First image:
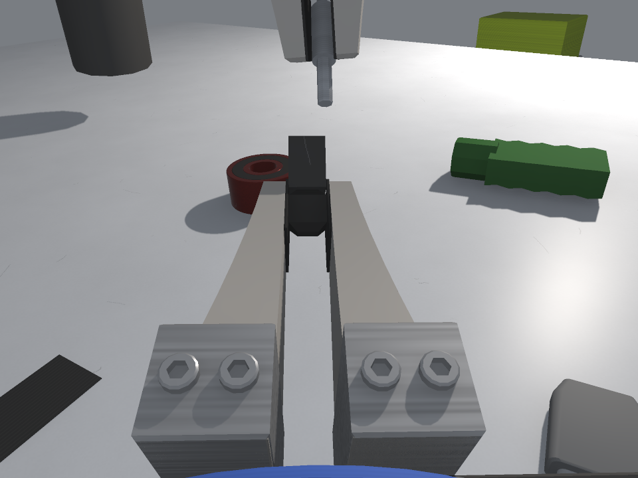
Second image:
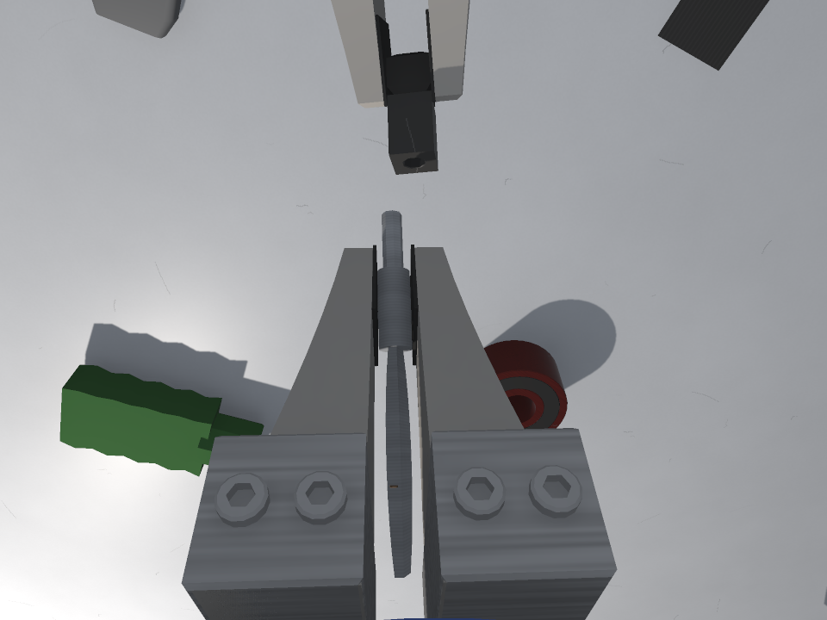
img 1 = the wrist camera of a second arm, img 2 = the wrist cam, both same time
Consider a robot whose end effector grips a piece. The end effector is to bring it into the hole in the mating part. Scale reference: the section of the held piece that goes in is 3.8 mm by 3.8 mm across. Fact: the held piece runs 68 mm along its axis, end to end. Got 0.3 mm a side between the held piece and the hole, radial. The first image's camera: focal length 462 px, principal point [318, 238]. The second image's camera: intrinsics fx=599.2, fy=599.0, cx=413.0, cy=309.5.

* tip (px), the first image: [325, 103]
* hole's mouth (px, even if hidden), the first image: [306, 143]
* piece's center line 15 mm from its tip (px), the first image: [323, 51]
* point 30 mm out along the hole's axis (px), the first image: [305, 39]
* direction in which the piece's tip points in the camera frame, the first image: [0.02, 0.98, -0.18]
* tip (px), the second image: [391, 214]
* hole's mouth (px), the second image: [414, 163]
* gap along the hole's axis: 11 mm
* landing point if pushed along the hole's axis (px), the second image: [390, 164]
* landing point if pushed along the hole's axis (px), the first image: [326, 142]

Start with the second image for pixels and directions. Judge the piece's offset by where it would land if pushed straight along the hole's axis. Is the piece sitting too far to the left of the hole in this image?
Yes

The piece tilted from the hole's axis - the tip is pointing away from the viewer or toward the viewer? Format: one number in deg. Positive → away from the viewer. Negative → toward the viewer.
+1.4

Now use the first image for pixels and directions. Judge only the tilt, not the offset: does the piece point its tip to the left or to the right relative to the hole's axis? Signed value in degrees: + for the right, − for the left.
+0.3
